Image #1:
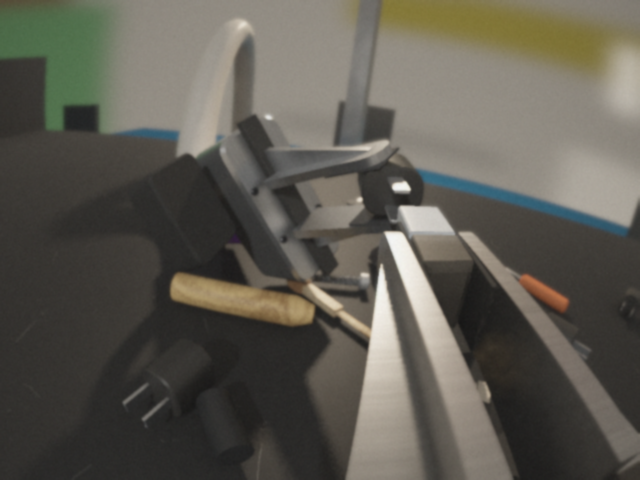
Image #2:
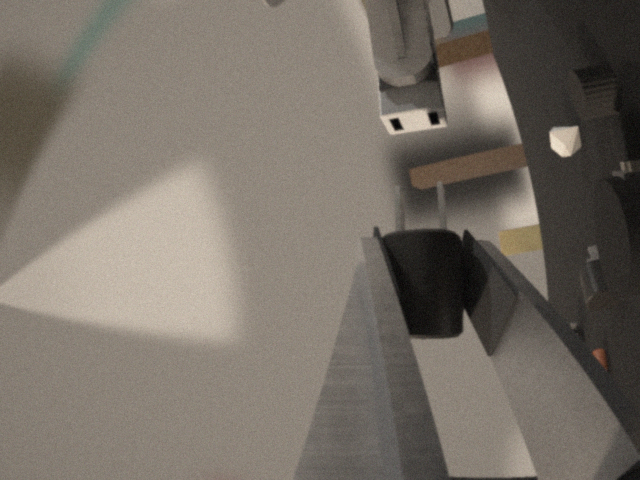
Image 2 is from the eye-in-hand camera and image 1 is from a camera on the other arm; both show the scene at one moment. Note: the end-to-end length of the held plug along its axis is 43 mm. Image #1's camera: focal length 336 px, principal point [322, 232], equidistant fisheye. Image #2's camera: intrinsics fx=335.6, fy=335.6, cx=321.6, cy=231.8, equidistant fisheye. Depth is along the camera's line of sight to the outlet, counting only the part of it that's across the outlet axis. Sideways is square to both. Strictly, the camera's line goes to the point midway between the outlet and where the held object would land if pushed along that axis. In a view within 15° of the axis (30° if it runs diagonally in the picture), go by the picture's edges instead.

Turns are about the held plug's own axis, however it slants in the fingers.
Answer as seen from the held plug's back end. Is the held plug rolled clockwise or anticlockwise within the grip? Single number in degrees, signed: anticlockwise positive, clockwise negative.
+26.6
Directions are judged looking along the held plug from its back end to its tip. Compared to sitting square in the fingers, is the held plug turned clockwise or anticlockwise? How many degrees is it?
26.6° anticlockwise
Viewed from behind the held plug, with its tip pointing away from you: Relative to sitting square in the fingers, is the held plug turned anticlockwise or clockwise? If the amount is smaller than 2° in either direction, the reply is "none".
Anticlockwise
